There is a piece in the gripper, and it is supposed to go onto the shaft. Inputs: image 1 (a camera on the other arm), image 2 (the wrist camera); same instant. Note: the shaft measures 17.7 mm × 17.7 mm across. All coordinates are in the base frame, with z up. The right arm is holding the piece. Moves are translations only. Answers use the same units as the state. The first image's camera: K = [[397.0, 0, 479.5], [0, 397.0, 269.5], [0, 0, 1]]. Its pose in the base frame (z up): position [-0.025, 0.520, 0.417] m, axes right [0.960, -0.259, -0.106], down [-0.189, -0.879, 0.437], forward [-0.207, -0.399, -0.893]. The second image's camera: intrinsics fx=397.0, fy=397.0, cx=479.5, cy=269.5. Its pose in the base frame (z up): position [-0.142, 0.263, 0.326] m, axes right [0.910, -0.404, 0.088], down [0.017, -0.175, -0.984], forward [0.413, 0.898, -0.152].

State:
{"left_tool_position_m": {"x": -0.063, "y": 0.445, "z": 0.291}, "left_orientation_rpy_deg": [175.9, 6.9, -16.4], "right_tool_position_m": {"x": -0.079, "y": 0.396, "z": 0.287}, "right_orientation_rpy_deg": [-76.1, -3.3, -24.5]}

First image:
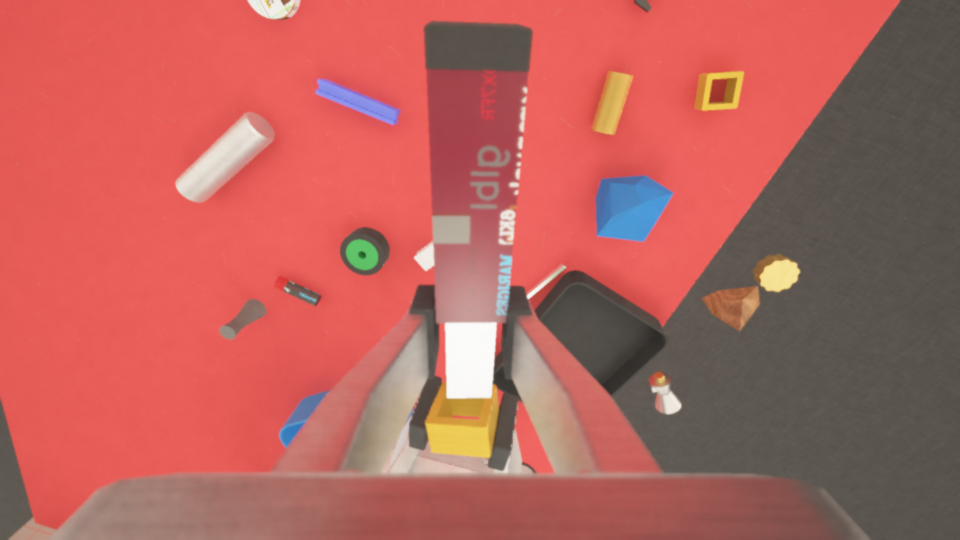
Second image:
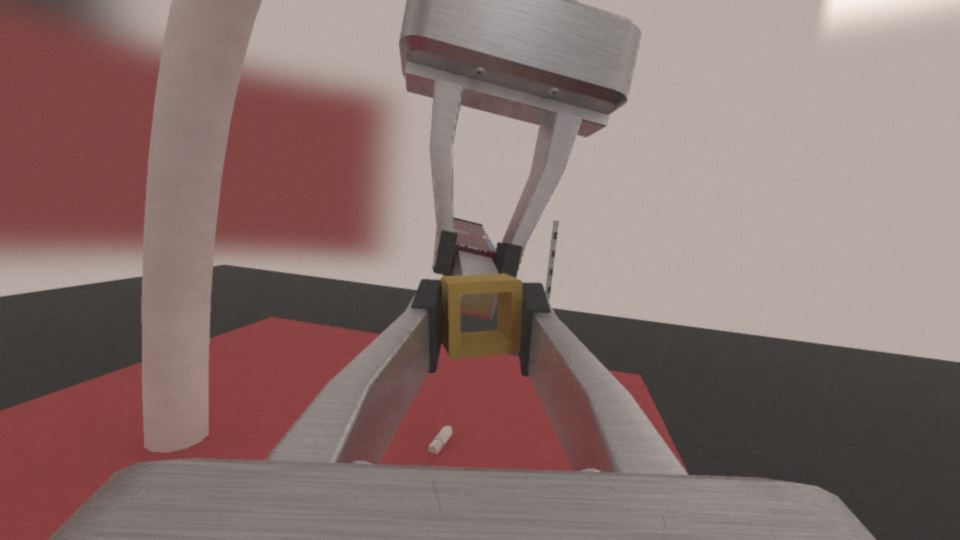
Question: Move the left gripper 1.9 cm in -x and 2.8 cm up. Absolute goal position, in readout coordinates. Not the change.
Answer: {"x": -0.082, "y": 0.445, "z": 0.319}
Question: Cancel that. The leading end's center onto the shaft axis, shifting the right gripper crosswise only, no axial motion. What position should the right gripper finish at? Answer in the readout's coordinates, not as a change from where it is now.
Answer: {"x": -0.077, "y": 0.395, "z": 0.287}
